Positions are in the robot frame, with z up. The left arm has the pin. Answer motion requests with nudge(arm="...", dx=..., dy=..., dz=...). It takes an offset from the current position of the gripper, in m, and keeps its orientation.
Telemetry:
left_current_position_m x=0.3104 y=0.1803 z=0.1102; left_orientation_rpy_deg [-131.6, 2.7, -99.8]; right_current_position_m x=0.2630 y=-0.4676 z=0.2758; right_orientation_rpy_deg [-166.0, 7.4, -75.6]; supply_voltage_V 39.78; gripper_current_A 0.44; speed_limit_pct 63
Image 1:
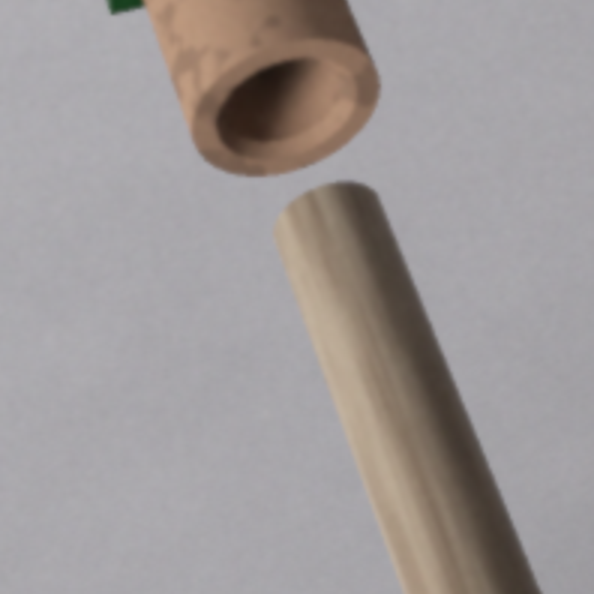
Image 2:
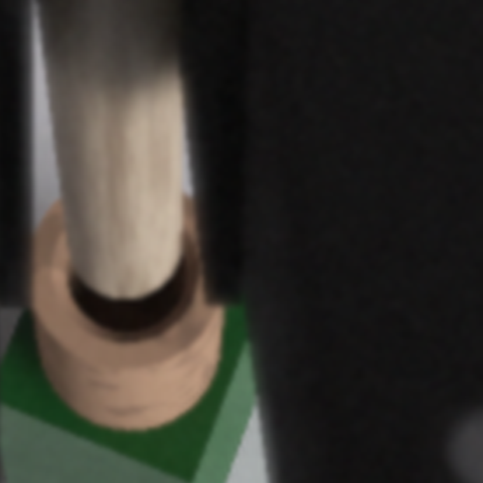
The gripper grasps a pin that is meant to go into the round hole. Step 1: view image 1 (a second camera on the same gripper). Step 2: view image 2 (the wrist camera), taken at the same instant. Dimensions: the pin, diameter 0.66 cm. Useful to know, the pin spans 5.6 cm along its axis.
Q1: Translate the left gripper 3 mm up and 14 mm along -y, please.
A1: nudge(arm="left", dx=0.0000, dy=-0.0140, dz=0.0030)
